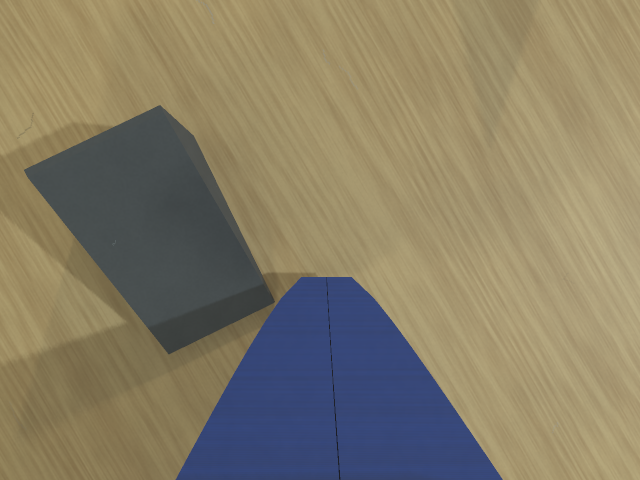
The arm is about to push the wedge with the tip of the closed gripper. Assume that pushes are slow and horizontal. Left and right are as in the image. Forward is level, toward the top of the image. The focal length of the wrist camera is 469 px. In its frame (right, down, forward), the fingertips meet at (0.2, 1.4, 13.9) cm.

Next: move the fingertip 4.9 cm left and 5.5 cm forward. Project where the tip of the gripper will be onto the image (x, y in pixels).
(158, 101)

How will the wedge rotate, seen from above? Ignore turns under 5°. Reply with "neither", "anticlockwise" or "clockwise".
anticlockwise

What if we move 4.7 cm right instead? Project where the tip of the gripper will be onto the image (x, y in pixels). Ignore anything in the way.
(482, 286)

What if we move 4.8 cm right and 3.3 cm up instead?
(541, 300)
